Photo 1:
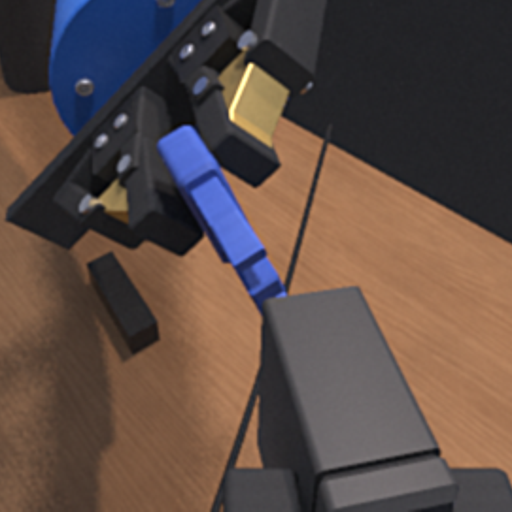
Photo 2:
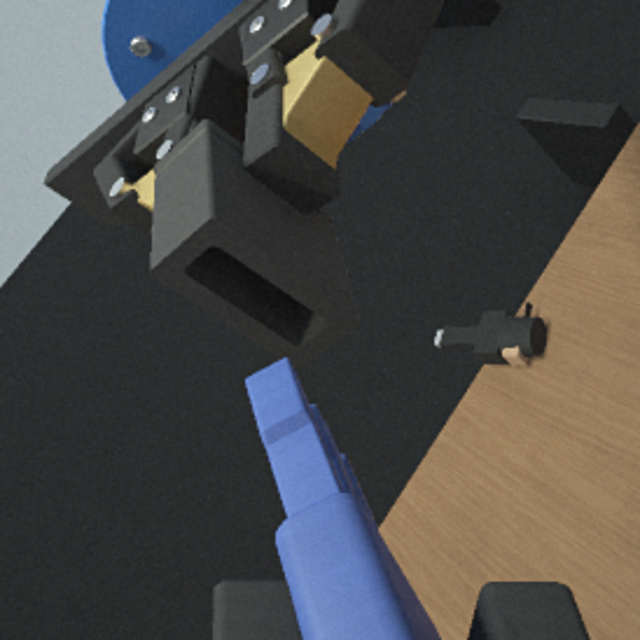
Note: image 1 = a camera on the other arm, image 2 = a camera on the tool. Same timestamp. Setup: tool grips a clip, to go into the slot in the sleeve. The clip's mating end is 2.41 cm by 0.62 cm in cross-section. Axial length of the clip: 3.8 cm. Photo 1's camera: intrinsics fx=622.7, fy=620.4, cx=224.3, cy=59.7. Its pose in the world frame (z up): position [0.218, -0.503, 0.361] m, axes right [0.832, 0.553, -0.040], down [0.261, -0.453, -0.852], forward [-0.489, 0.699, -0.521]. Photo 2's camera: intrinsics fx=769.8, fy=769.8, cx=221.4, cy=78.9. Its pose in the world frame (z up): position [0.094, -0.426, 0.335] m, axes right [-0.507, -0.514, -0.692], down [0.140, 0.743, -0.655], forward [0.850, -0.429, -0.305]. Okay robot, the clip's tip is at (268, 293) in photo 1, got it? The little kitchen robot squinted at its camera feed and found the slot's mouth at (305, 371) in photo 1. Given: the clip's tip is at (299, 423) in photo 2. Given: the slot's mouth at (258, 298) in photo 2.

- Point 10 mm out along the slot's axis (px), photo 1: (286, 317)
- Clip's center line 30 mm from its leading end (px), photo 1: (207, 195)
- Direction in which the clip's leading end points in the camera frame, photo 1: [0.38, 0.40, -0.83]
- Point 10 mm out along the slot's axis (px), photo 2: (264, 350)
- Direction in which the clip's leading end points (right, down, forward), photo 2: [-0.19, -0.34, 0.92]
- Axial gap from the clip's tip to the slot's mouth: 20 mm
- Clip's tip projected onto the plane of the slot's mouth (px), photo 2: (282, 311)
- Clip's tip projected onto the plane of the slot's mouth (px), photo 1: (300, 392)
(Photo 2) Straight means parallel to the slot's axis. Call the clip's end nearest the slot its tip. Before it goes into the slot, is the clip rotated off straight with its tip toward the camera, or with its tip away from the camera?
It's rotated with its tip away from the camera.
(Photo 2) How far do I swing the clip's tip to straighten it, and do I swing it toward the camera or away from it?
7°, toward the camera
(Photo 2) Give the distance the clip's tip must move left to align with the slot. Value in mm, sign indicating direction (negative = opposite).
3
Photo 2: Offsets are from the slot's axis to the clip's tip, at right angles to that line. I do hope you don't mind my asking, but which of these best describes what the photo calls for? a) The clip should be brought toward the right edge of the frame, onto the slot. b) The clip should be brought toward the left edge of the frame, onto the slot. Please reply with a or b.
b
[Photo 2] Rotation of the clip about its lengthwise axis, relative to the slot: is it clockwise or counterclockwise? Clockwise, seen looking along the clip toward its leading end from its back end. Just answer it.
Clockwise
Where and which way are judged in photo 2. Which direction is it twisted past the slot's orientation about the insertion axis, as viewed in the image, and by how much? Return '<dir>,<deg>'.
clockwise,22
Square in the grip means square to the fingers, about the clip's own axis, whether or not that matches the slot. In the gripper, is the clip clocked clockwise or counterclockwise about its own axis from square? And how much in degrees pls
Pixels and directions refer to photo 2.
Counterclockwise, 26 degrees
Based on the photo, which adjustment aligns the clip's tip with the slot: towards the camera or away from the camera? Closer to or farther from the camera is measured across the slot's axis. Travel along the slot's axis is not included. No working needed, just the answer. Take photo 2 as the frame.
Towards
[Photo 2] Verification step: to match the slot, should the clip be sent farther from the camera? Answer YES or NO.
NO
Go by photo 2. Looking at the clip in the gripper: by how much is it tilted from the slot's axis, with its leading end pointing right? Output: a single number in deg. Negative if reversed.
-9
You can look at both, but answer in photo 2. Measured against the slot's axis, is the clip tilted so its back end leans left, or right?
Right
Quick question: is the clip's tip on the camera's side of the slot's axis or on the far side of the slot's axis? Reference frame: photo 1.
Far side
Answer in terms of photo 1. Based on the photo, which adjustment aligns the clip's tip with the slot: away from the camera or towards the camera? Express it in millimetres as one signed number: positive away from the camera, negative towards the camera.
-4
